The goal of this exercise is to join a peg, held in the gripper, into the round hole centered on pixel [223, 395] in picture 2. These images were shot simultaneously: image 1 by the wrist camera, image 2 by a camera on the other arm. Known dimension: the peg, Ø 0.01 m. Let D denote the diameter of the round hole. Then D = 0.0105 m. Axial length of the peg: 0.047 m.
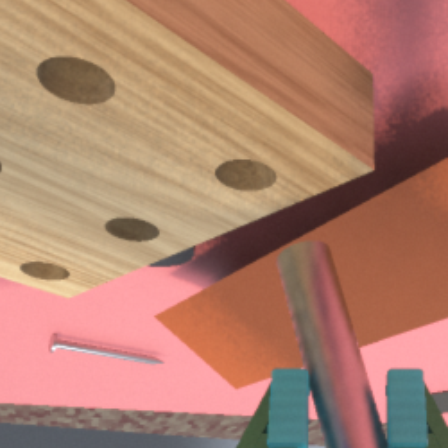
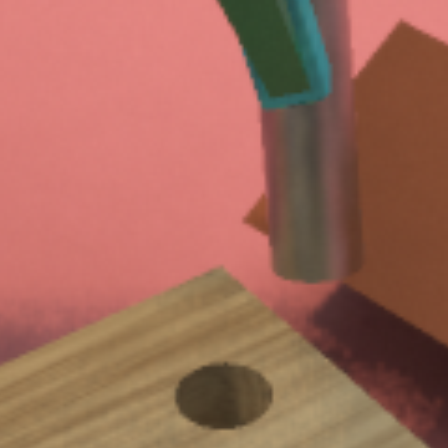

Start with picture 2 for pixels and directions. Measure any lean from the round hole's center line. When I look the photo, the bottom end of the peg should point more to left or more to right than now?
left

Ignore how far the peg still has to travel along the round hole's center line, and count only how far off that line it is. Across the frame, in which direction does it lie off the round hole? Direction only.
right

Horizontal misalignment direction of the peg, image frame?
right

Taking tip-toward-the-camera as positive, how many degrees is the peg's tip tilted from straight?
15 degrees

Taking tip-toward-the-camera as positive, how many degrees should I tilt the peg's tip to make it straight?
-15 degrees

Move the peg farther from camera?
No
